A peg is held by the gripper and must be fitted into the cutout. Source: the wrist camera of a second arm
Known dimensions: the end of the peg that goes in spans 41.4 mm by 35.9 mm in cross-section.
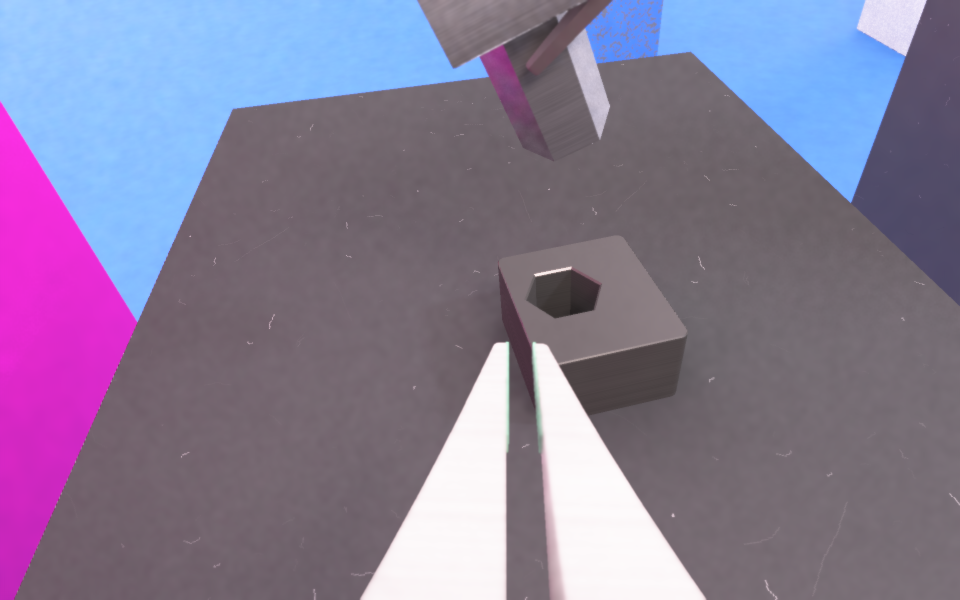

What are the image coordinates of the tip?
(565, 127)
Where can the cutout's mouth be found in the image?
(563, 291)
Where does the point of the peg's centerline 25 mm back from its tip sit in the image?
(547, 81)
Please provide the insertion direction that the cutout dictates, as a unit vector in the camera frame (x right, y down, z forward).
[0.08, 0.75, 0.66]
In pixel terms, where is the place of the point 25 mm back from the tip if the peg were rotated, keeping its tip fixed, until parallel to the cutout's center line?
(566, 71)
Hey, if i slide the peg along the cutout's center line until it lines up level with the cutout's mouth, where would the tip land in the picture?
(563, 291)
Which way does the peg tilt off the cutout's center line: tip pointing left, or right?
Right
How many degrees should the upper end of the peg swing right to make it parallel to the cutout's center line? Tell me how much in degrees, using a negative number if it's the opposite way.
+18
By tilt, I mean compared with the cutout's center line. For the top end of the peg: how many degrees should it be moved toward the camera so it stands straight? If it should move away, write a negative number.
-13°
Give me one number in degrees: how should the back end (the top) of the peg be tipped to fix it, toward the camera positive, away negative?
-13°
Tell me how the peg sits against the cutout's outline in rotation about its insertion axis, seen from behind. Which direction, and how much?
Clockwise, 4 degrees
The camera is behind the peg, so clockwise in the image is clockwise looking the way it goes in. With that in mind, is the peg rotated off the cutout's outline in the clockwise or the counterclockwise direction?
It's rotated off in the clockwise direction.
